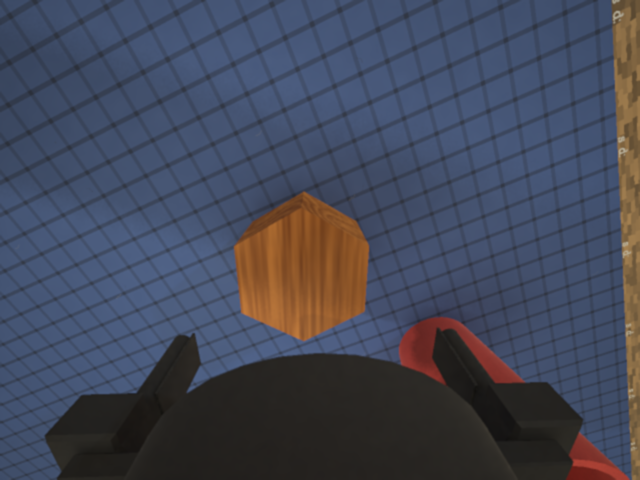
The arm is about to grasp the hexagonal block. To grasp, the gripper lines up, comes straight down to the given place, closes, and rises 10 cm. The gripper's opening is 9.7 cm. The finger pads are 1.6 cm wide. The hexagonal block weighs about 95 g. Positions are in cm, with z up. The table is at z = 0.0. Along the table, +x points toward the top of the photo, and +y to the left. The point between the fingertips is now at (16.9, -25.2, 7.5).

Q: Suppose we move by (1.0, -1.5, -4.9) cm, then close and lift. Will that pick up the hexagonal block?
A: No.

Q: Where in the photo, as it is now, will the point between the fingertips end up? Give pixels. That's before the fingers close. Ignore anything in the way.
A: (342, 269)
